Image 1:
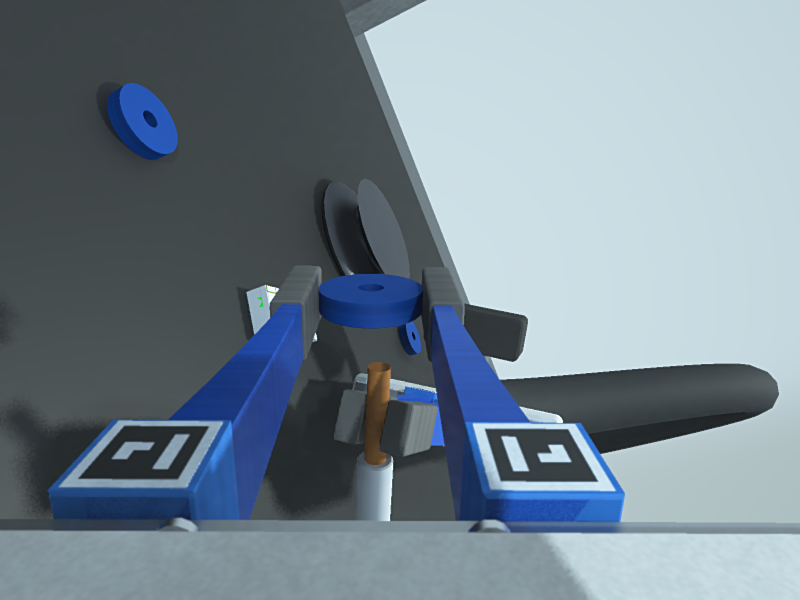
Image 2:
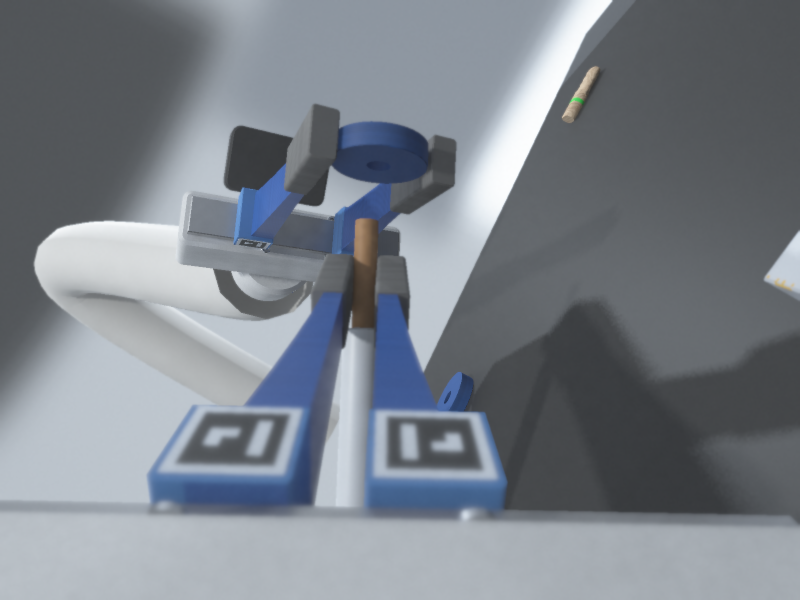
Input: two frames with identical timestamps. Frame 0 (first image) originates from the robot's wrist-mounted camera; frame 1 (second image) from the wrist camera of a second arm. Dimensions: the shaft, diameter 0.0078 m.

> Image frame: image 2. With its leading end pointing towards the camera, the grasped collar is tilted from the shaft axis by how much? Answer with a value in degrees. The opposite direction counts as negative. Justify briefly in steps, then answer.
Leading end at [378, 166]
10 mm back along its center line: [380, 138]
If it were straight, that would be at [379, 138]
The difference has a component of 0.2 px farther from the camera
At about 1.26 px/mm, that's 0.2 / 1.26 = 0.2 mm
Its tail end leans asin(0.2 / 10) = 1° that way, so its leading end points closer to the camera
=> 1
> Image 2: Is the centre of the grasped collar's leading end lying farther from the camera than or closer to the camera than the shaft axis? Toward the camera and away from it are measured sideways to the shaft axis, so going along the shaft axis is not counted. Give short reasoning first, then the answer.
Image 2: leading end at [378, 166], shaft at [367, 221]
Image 1: leading end at [371, 310], shaft at [379, 366]
Let g be the gap along the axis, d the offset away from image 2's camera, and s the offset to the right in image 2
s ≈ 3.3 mm
In image 2 it looks 18.9 mm out along the axis: 0.96 g - 0.28 d = 18.9
In image 1 it looks -3.5 mm across the axis (right is positive): -0.34 d - 0.94 s = -3.5
Solving: g = 20.0 mm, d = 1.2 mm
=> Farther
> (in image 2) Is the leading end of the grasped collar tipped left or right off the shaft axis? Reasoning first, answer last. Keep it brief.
Leading end at [378, 166]
10 mm back along its center line: [380, 138]
If it were straight, that would be at [379, 138]
The difference has a component of 1.0 px right
At about 2.92 px/mm, that's 1.0 / 2.92 = 0.3 mm
Its tail end leans asin(0.3 / 10) = 2° that way, so its leading end points left
=> Left
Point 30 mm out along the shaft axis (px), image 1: [383, 281]
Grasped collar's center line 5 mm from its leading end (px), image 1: [371, 295]
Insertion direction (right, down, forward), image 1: [-0.05, 0.95, 0.31]
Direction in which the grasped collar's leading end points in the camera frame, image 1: [-0.01, 0.95, 0.31]
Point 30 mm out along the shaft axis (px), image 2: [370, 136]
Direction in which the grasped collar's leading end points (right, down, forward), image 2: [-0.06, 0.99, -0.16]
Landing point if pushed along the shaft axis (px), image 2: [376, 223]
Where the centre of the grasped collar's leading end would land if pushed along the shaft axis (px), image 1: [368, 366]
